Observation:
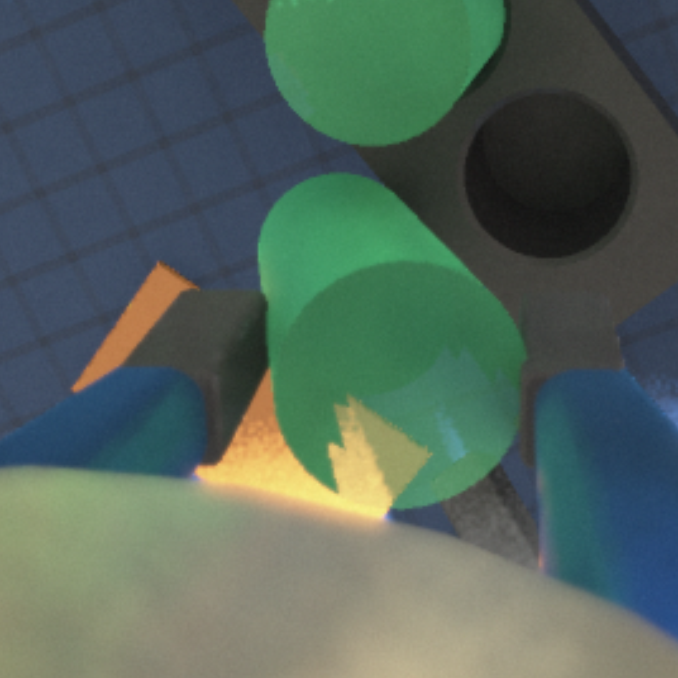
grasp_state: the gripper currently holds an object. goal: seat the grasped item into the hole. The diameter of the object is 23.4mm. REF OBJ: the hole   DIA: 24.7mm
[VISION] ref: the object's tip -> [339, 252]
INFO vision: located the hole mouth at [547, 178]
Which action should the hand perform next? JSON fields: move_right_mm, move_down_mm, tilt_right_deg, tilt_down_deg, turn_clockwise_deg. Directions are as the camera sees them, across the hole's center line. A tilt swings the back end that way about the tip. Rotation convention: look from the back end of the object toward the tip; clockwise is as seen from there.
{"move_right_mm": 30.0, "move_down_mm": -10.0, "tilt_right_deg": -16, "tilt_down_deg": 5, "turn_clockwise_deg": 0}
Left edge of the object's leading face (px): [266, 254]
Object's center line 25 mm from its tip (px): [354, 284]
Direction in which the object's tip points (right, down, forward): [-0.22, -0.21, 0.95]
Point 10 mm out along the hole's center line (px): [544, 192]
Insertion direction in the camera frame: [0.05, -0.30, 0.95]
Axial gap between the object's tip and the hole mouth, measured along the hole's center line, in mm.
Hard to tell from nearly end-on: probably 0 to 16 mm. A look from the side would settle it.
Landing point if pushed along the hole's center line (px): [347, 242]
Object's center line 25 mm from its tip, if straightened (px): [302, 301]
